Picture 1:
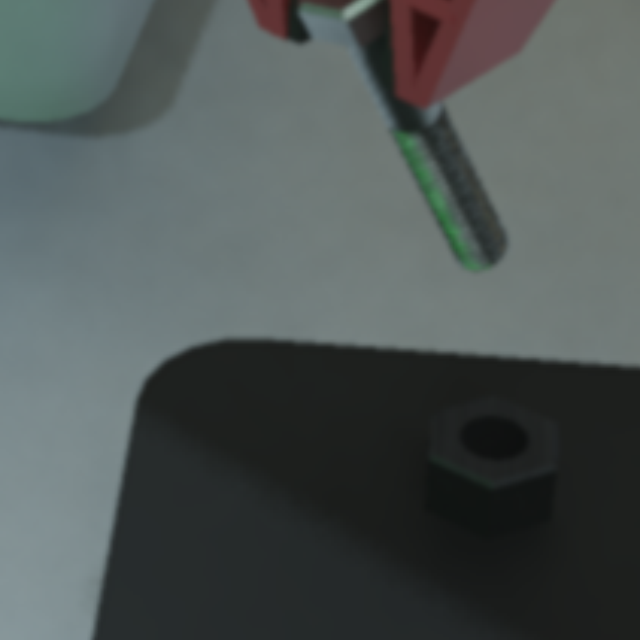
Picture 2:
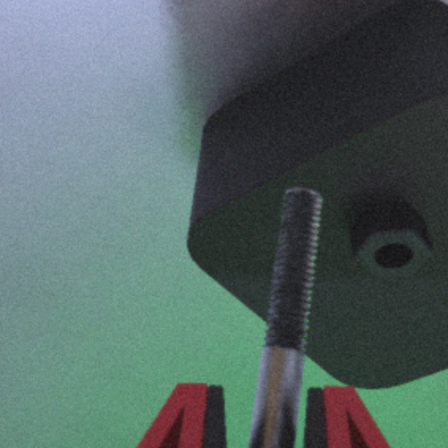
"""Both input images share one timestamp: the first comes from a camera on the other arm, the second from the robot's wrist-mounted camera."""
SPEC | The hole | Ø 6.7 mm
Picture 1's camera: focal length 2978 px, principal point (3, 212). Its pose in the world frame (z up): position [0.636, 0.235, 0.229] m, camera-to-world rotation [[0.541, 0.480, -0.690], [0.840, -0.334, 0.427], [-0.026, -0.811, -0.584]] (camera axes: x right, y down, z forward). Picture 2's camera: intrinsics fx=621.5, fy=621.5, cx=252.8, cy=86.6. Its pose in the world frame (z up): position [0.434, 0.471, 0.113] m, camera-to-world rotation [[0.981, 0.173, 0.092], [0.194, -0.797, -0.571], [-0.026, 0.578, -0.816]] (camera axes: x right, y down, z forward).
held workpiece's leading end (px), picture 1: (482, 249)
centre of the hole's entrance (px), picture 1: (494, 437)
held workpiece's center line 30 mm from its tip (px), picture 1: (387, 61)
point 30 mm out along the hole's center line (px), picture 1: (517, 185)
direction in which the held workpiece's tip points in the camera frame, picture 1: [0.41, 0.61, 0.67]
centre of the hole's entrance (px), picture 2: (393, 256)
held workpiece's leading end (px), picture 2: (303, 194)
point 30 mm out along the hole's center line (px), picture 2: (428, 433)
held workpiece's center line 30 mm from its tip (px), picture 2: (275, 414)
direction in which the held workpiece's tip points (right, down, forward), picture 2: [0.16, -0.85, 0.50]
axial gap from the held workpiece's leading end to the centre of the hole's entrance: 4.2 mm
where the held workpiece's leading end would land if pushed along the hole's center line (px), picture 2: (302, 175)
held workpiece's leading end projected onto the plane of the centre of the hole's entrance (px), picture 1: (479, 282)

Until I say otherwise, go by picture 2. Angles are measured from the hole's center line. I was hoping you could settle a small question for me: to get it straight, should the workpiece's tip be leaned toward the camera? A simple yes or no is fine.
No

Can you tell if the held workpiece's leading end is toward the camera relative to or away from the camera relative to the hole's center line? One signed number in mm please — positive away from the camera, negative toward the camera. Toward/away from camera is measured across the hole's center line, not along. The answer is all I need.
-21.4

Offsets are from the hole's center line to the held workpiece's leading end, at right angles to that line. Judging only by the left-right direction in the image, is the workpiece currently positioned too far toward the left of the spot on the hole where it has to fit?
Yes

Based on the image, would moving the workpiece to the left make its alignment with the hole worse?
Yes

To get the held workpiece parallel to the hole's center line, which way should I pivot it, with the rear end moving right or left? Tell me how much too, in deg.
right, 12°

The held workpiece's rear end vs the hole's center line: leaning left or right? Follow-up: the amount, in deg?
left, 12°
